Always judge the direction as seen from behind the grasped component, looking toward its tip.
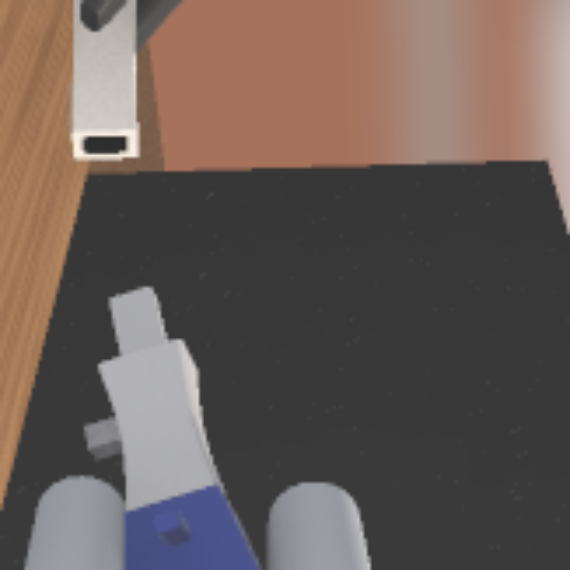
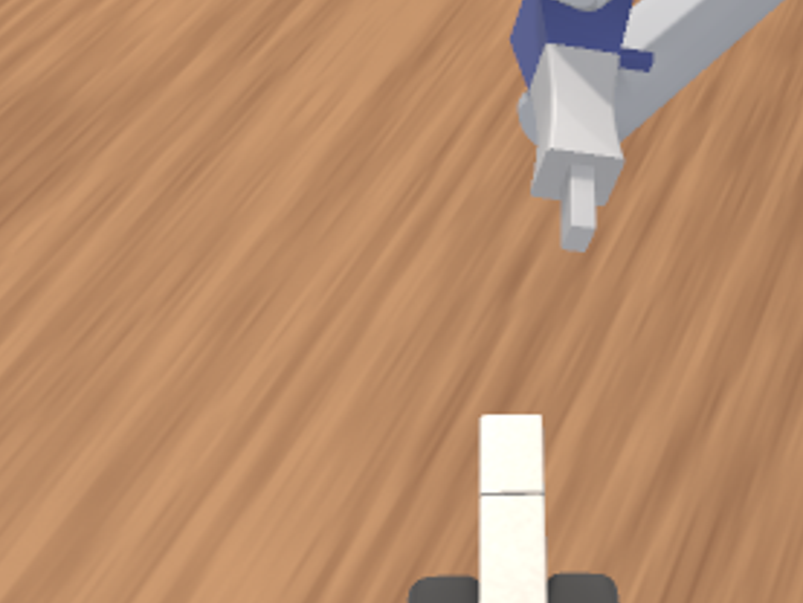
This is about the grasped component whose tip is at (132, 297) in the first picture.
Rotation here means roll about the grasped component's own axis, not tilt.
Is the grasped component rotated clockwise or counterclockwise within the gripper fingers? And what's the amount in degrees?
13° counterclockwise
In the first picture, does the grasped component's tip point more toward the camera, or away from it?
away
